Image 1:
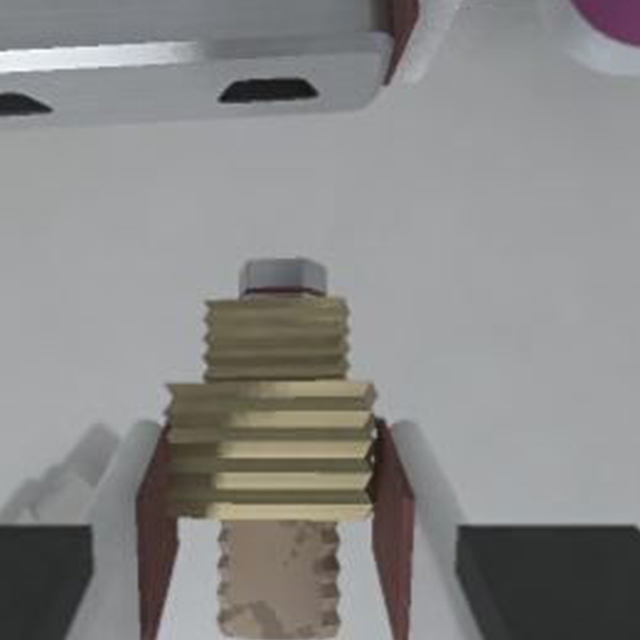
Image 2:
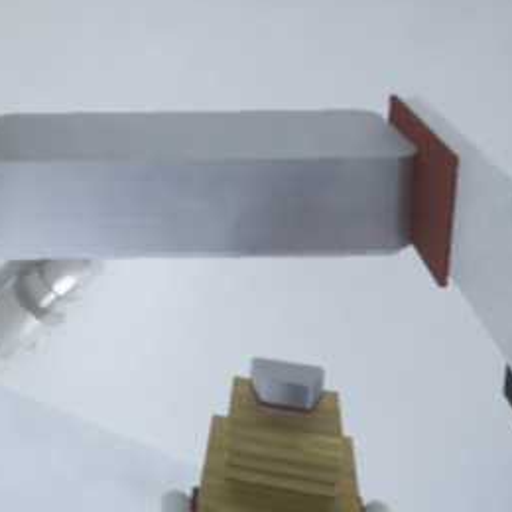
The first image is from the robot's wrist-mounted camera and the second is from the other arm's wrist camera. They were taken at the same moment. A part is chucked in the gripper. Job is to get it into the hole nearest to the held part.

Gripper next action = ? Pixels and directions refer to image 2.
Tilt the part's back end 3 deg to the right and 4 deg further from the camera, pivoting on its leading end. Turn it 9 deg clockwise, as seen from its back end. Shift the part 1.9 mm further from the camera. Then slide it straight in.
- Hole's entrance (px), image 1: (268, 90)
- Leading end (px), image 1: (279, 263)
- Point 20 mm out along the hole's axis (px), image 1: (277, 228)
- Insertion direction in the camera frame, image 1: [-0.07, -0.99, 0.09]
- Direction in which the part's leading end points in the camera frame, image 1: [0.00, -0.99, 0.15]
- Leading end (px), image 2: (287, 371)
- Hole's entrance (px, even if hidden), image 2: (288, 224)
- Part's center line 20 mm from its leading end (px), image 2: (278, 481)
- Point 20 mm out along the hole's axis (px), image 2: (286, 335)
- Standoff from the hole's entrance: 25.4 mm
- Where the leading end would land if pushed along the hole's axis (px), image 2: (289, 230)
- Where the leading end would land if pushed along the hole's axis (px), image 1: (267, 85)
